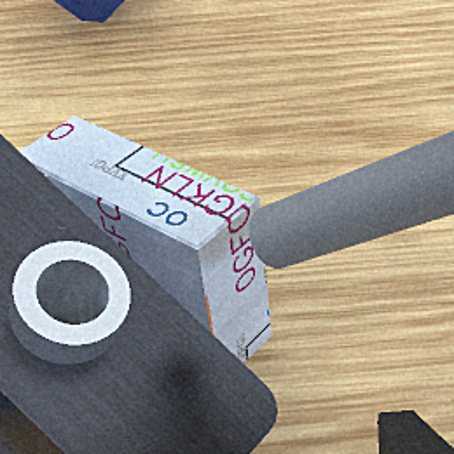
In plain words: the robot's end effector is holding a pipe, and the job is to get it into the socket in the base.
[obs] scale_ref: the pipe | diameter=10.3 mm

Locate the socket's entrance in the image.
(73, 291)
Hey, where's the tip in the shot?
(273, 237)
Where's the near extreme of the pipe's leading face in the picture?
(262, 261)
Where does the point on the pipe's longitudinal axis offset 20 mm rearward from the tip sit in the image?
(369, 203)
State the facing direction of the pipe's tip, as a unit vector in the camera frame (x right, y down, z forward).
[-0.69, 0.20, 0.70]
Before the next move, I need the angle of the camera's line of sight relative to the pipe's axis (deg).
46
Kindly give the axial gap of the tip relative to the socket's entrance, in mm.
21
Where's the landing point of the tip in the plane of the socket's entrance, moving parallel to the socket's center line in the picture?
(233, 295)
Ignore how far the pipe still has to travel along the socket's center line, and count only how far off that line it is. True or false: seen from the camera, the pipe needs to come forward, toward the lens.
True
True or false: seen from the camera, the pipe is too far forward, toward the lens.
False
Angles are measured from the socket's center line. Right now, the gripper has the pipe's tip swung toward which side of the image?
Left
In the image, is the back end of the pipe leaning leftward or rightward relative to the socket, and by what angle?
Rightward, 25°
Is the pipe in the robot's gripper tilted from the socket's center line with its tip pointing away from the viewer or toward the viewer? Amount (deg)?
0 degrees
